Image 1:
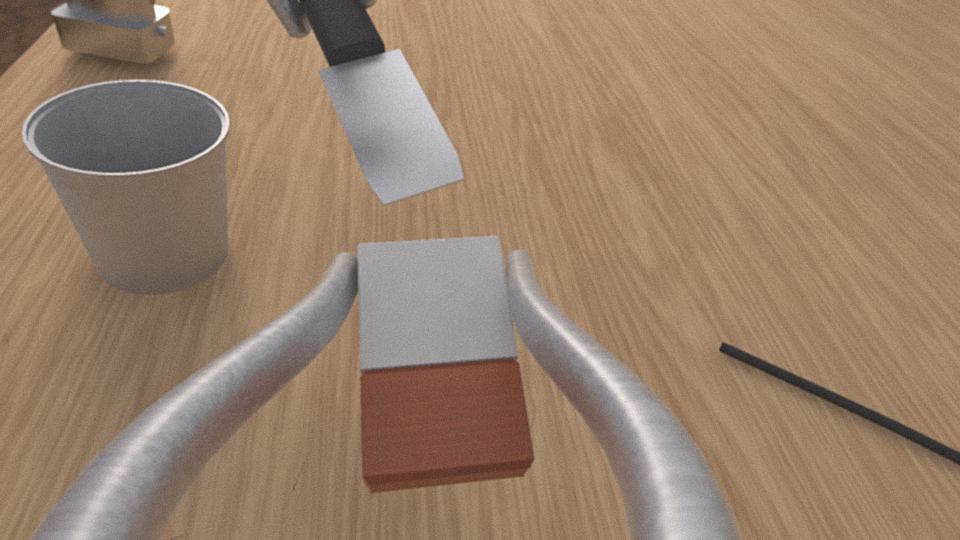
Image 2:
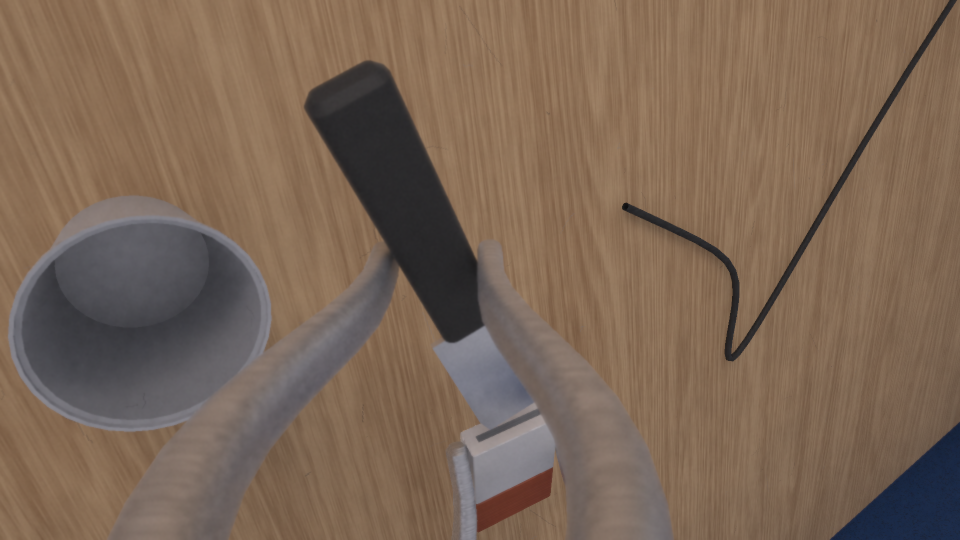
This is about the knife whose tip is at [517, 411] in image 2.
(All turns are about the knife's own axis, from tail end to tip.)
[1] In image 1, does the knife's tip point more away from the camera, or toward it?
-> Toward
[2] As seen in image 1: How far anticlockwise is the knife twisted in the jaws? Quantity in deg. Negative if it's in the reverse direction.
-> -25.8
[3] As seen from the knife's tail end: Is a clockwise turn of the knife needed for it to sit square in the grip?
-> Yes
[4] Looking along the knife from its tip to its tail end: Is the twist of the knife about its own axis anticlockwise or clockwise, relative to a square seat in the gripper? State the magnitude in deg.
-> 25.8° clockwise
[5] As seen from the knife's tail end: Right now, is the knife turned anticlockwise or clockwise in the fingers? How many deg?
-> 25.8° anticlockwise
